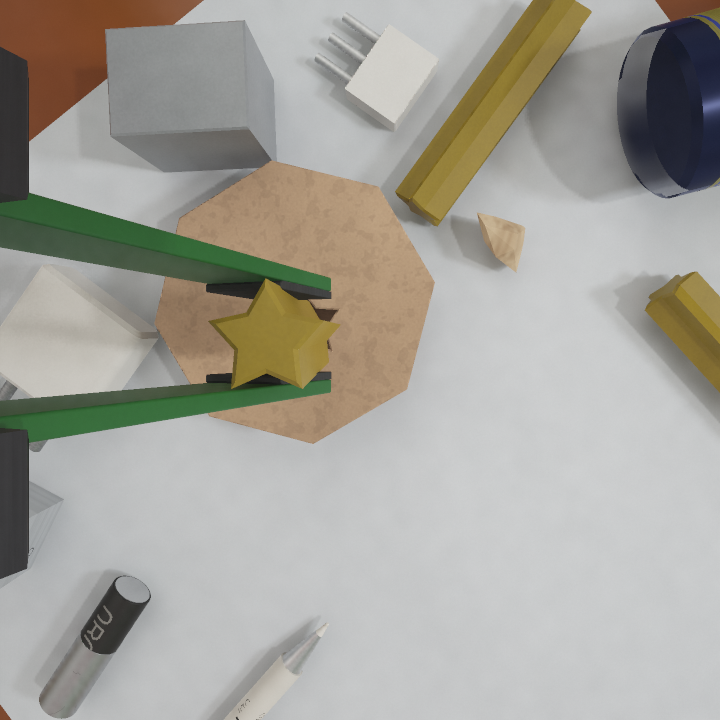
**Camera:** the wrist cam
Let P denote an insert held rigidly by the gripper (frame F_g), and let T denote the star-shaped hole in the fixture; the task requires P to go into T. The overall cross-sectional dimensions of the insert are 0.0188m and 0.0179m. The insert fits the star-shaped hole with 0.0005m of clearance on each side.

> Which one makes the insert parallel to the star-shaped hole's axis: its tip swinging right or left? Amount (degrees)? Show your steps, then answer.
Tip at (309, 335)
50 mm back along its center line: (288, 337)
If it were straight, that would be at (276, 338)
The difference has a component of 12.5 px right
At about 4.7 px/mm, that's 12.5 / 4.7 = 2.7 mm
Its rear end leans asin(2.7 / 50) = 3° that way, so its tip points left
Answer: 3° right

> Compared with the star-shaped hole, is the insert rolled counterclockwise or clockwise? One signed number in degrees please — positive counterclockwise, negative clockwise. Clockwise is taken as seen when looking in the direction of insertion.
-8

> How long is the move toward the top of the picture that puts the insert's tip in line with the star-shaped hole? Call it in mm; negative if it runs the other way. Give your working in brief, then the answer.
Tip at (309, 335), star-shaped hole at (306, 325)
Gap along the axis ≈ 12.1 mm
Pushed straight in, it lands at (314, 334)
Its miss has a component of 9.3 px toward the bottom of the picture
Scale that way ≈ 3.17 px/mm
Offset = 9.3 / 3.17 = 2.9 mm
Answer: 2.9

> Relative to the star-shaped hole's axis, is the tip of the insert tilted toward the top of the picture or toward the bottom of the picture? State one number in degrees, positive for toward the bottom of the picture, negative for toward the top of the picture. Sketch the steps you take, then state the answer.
Tip at (309, 335)
50 mm back along its center line: (288, 337)
If it were straight, that would be at (276, 338)
The difference has a component of 1.6 px toward the top of the picture
At about 4.74 px/mm, that's 1.6 / 4.74 = 0.3 mm
Its rear end leans asin(0.3 / 50) = 0° that way
Answer: 0

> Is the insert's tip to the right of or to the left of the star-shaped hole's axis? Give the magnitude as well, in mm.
2.6 mm right

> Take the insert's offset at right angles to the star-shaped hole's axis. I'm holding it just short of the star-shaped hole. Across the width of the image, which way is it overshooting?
To the right.
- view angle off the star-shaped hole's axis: 8°
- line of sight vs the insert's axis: 5°
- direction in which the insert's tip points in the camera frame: [0.00, -0.04, 1.00]
